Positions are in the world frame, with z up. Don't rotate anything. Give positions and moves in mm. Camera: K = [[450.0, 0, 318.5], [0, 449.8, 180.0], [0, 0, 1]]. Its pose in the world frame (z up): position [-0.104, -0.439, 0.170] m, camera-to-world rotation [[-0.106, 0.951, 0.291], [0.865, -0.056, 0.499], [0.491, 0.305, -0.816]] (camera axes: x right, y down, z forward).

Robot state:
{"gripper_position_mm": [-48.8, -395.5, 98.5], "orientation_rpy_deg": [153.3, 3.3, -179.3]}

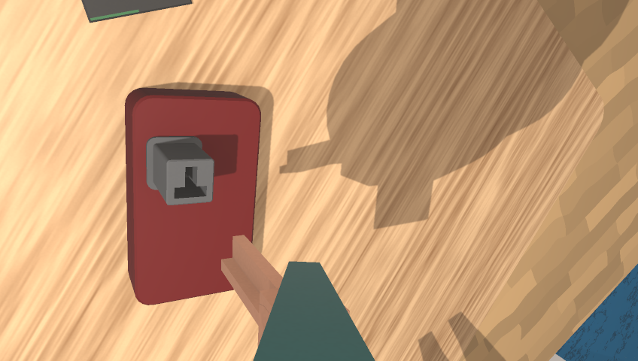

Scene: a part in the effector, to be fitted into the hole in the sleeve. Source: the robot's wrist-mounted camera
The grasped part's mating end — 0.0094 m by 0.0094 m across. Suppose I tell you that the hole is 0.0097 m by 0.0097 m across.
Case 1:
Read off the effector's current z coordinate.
98.5
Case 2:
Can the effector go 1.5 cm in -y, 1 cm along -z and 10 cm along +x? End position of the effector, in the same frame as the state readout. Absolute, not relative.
[51.2, -410.5, 88.5]
